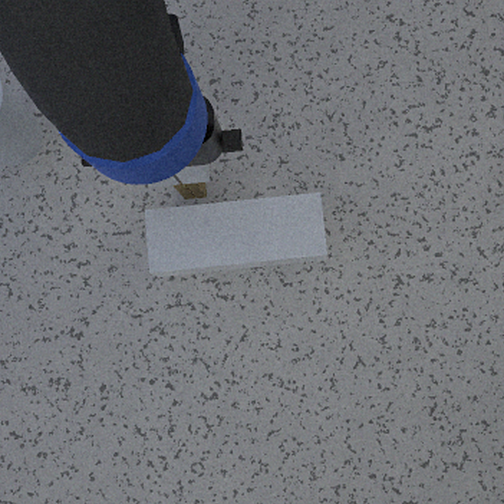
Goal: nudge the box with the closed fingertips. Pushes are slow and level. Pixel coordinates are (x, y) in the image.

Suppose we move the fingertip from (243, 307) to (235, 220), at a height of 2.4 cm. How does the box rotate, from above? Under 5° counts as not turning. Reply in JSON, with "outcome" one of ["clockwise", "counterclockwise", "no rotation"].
{"outcome": "no rotation"}
